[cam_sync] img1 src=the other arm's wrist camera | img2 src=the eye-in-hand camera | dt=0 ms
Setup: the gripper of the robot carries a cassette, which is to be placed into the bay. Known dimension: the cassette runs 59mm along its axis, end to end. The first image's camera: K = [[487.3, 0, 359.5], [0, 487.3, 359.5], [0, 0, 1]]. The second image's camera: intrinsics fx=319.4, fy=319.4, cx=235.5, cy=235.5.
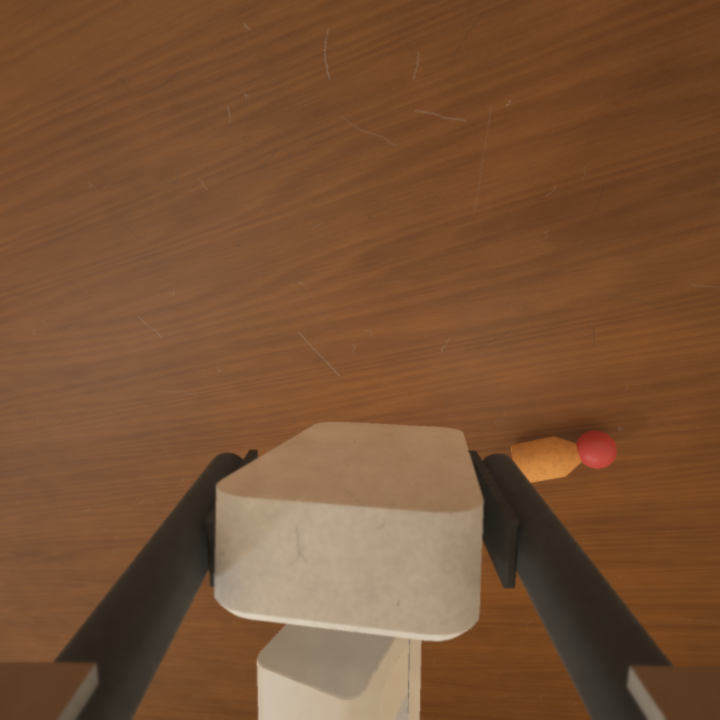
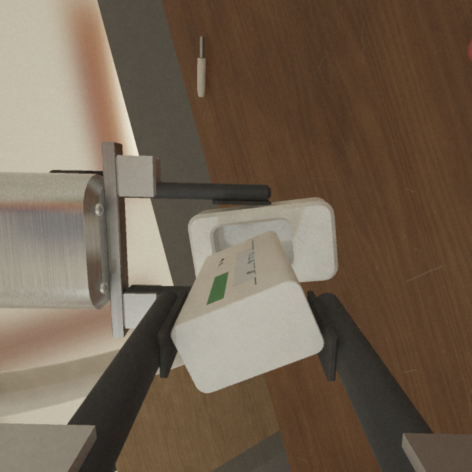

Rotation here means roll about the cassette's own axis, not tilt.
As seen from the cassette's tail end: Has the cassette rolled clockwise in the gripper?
No
